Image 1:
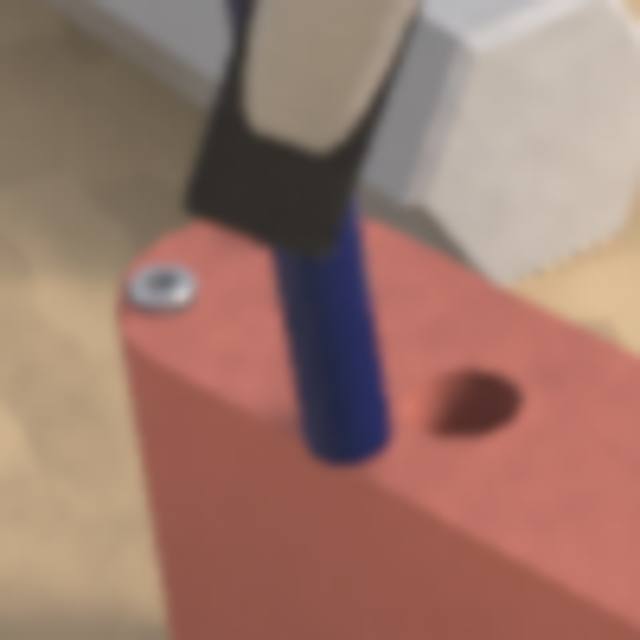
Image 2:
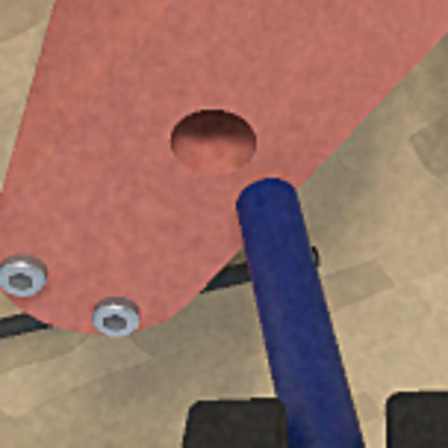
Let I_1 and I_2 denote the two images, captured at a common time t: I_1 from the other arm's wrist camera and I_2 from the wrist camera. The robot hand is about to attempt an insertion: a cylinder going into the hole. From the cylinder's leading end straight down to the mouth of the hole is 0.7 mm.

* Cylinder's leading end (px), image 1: [348, 434]
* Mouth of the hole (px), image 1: [464, 404]
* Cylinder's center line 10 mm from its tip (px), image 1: [330, 325]
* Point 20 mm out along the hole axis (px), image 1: [437, 142]
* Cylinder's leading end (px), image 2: [267, 201]
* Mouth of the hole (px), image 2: [213, 142]
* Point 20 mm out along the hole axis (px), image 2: [198, 316]
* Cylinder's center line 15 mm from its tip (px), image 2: [296, 324]
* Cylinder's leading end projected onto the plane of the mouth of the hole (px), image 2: [267, 196]
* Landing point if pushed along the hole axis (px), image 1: [349, 442]
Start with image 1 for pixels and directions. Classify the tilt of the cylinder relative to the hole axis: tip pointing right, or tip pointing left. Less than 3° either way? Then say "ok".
ok
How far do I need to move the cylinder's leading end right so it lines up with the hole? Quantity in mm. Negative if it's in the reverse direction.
7.7
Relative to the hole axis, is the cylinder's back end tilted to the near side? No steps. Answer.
Yes
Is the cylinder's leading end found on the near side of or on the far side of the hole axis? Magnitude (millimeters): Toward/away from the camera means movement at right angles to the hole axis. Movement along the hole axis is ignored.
Near side, 3.0 mm
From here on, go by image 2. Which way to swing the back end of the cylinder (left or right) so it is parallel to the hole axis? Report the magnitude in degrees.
Left, 11°
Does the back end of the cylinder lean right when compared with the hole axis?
Yes
